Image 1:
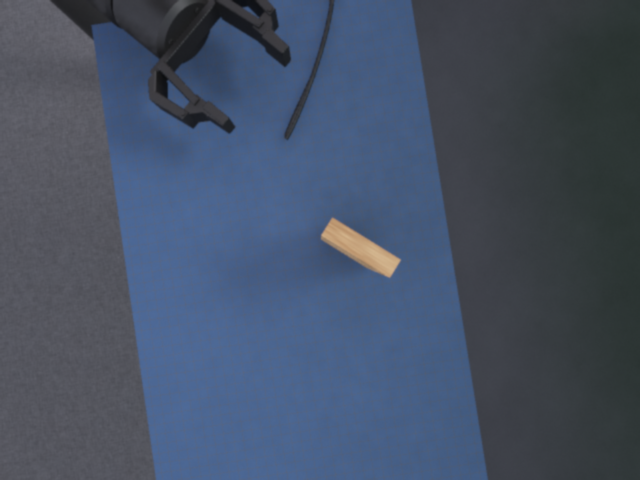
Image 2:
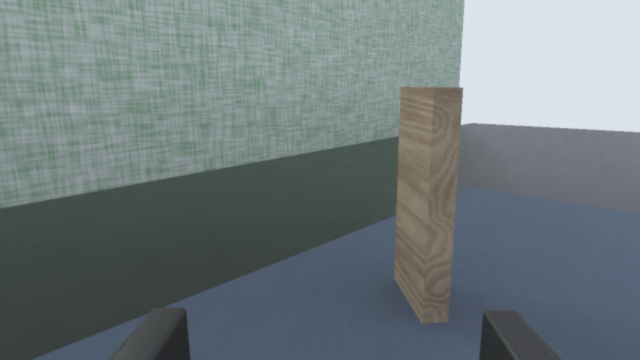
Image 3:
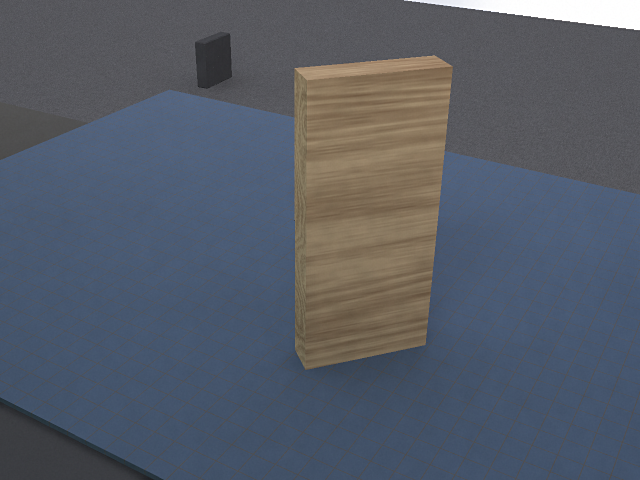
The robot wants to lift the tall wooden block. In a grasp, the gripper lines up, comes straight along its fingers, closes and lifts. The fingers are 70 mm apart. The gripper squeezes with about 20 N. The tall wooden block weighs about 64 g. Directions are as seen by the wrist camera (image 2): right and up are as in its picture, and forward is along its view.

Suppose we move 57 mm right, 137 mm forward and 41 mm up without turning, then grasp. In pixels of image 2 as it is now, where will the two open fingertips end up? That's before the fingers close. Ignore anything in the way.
[364, 184] and [488, 184]

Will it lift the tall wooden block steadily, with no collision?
Yes

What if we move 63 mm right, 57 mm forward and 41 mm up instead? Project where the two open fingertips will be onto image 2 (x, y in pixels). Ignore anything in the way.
[402, 186] and [590, 185]

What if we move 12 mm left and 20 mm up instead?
[142, 274] and [429, 276]

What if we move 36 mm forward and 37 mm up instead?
[224, 197] and [436, 197]

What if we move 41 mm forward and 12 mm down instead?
[227, 342] and [433, 344]

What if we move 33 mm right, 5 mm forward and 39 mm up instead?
[324, 195] and [601, 195]
